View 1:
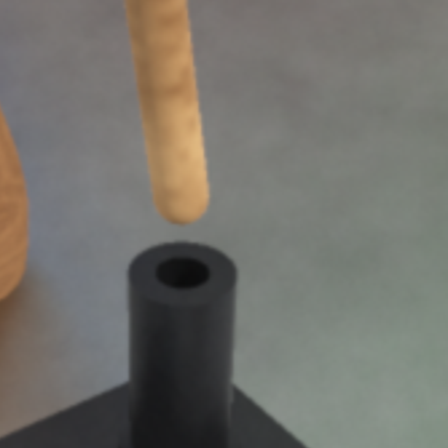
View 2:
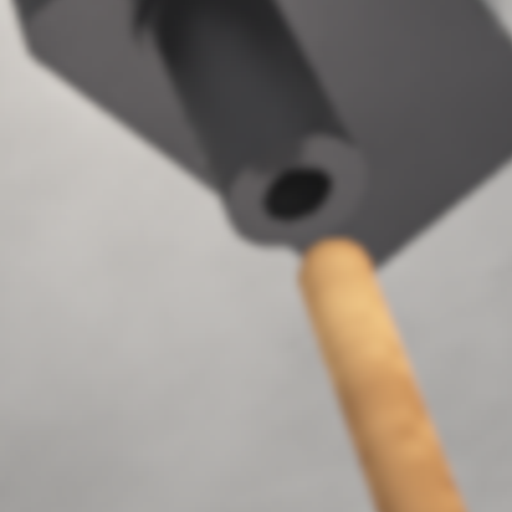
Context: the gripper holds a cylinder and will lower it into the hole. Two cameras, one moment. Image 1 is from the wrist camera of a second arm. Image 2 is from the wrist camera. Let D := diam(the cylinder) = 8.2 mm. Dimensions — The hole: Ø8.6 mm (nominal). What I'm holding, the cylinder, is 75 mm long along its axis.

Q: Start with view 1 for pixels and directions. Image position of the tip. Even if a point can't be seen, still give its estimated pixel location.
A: (184, 220)

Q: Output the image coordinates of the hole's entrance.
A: (182, 272)

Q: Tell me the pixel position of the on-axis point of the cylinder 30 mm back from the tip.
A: (159, 29)

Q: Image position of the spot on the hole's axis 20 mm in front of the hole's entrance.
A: (185, 159)

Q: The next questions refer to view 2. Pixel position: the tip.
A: (324, 249)

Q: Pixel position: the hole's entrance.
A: (297, 193)

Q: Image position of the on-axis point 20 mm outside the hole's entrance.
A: (355, 315)

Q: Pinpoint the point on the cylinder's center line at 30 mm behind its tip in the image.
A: (410, 483)

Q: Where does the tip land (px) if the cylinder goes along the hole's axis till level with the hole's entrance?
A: (297, 193)

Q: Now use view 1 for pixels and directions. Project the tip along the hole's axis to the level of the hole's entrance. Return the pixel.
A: (183, 272)

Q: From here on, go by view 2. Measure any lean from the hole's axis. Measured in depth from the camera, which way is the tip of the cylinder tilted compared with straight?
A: Toward the camera

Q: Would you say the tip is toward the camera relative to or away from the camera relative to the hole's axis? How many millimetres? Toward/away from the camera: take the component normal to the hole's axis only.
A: 0.0 mm

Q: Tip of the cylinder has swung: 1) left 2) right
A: 2

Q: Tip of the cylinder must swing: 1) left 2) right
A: 1

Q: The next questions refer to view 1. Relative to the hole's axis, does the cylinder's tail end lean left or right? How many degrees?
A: Left, 7 deg

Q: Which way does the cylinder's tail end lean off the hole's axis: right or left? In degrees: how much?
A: Left, 7 deg
